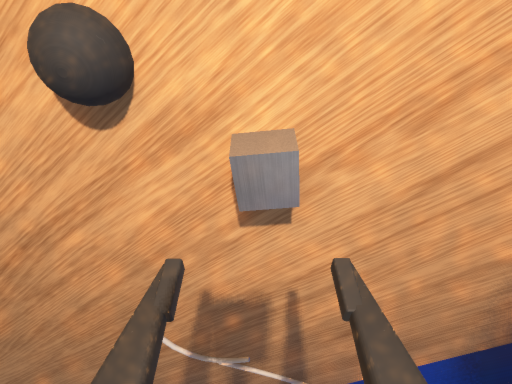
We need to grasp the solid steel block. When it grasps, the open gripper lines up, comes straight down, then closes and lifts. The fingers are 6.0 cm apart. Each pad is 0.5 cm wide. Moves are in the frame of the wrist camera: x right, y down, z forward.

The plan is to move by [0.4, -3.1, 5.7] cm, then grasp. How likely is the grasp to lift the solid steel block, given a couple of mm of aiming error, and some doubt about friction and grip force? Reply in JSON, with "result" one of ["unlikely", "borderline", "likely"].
{"result": "unlikely"}

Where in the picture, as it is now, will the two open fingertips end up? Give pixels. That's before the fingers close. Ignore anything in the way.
[214, 189] and [314, 189]

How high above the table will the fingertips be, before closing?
2.9 cm
